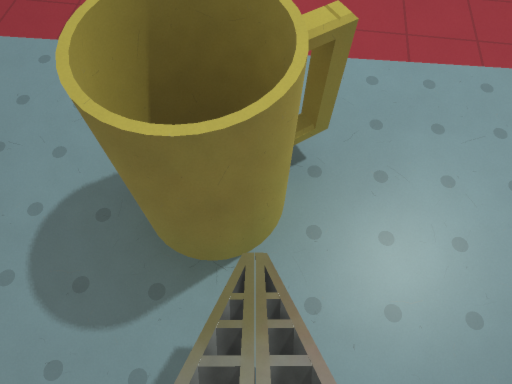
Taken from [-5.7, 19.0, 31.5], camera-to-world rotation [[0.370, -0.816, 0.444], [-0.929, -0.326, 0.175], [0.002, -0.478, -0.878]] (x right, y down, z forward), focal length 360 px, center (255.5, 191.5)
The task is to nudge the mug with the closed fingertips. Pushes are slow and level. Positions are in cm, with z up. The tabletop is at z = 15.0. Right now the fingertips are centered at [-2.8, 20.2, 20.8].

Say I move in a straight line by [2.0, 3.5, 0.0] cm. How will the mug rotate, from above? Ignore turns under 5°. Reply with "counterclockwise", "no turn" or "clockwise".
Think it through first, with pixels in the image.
The push goes from [254, 270] to [183, 180].
In the image, it goes mostly up.
The center of mass is at [220, 140]. Projected to the push's height, it's at [216, 115].
The push's line passes left of the center of mass.
Pushing up, left of the center of mass, turns it clockwise.
Answer: clockwise
